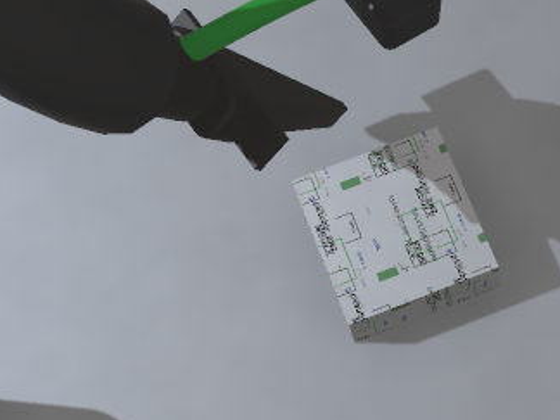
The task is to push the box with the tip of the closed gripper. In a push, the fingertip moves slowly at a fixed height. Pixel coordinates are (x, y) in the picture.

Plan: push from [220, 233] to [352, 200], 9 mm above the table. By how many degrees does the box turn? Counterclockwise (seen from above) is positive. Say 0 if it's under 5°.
-19
